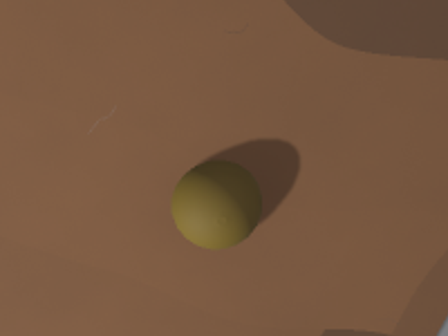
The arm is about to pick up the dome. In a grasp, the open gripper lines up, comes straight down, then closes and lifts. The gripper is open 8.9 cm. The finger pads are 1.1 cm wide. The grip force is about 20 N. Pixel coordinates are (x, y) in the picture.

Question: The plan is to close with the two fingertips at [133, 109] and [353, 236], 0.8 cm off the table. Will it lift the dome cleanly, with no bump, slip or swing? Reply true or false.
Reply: false
